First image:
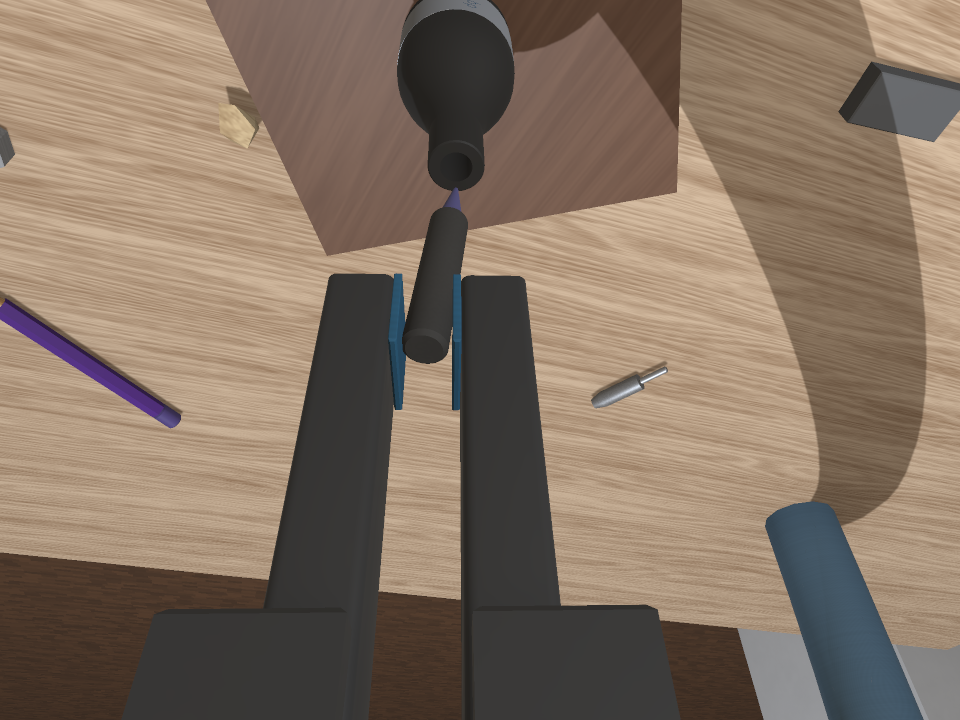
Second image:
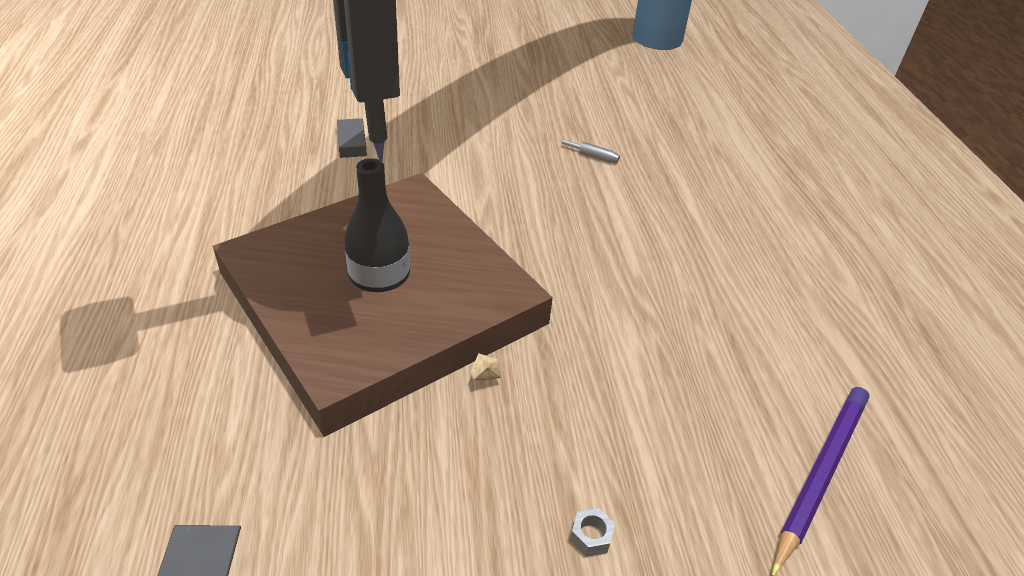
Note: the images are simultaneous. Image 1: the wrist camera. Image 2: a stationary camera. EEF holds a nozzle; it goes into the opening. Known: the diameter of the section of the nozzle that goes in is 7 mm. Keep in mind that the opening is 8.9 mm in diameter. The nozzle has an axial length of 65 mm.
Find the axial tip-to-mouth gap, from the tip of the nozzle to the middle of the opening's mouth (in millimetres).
1

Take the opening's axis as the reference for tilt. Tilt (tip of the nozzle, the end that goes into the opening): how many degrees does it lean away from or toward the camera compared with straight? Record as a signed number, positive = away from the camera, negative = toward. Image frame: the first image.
3.4°

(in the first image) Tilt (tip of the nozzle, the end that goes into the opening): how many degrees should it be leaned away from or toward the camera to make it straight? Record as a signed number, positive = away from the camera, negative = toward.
-3.4°

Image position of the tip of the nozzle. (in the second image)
(381, 162)

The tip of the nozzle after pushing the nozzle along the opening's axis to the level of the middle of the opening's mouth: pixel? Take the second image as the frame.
(381, 163)

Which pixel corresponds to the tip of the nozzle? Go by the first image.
(455, 189)

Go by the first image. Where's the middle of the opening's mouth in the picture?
(456, 167)

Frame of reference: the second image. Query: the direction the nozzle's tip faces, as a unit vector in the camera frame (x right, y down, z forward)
[-0.04, 0.65, 0.76]

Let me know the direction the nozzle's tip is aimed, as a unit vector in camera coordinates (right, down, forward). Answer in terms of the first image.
[0.07, -0.69, 0.72]

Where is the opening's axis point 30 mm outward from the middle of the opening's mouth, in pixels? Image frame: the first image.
(456, 234)

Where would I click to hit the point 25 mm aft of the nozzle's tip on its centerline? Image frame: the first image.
(445, 240)

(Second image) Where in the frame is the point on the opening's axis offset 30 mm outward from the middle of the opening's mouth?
(366, 118)

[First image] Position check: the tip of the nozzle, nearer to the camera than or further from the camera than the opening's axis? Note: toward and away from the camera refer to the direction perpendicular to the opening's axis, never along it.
further

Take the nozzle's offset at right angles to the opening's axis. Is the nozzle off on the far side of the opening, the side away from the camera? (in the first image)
Yes

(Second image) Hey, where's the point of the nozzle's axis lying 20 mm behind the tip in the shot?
(377, 133)

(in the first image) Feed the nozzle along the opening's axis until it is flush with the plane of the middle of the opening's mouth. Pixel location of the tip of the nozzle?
(455, 187)

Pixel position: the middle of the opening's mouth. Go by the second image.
(370, 165)

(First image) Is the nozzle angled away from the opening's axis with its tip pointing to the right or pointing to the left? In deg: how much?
5.8° right

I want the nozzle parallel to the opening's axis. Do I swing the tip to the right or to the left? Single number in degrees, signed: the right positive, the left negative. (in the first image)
-5.8
